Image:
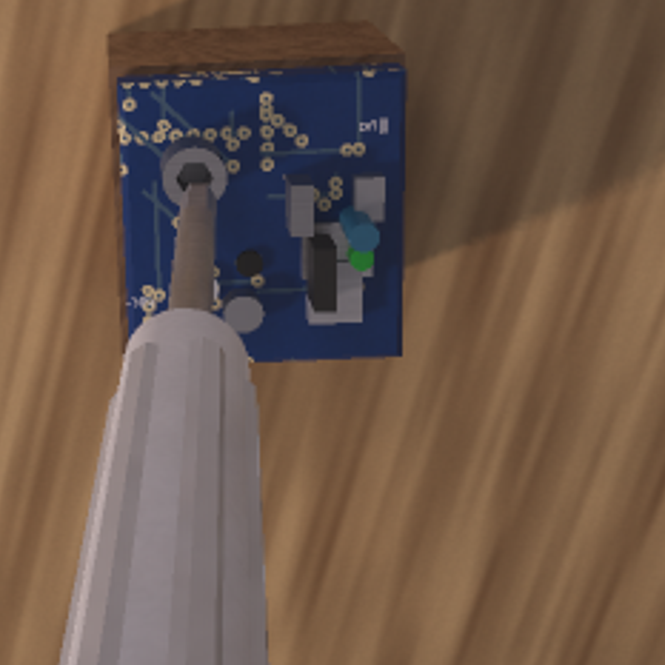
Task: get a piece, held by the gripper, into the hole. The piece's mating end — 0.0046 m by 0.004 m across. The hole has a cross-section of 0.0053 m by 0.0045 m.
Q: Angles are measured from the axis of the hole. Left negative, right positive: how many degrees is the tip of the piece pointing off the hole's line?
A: 5°
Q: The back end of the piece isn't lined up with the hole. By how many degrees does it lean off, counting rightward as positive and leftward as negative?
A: -5°
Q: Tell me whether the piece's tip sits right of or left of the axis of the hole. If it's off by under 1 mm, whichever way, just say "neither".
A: neither
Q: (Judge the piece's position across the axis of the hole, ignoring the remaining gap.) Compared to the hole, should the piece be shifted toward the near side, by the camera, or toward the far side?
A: Toward the far side, 1.6 mm.
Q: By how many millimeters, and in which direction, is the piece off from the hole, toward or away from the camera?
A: 1.6 mm toward the camera
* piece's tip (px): (198, 197)
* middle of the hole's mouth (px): (194, 178)
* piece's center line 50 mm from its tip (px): (186, 362)
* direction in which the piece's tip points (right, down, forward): [0.12, -0.28, 0.95]
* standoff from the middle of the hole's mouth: 13.6 mm
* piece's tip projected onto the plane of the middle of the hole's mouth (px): (191, 168)
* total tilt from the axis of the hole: 5 degrees
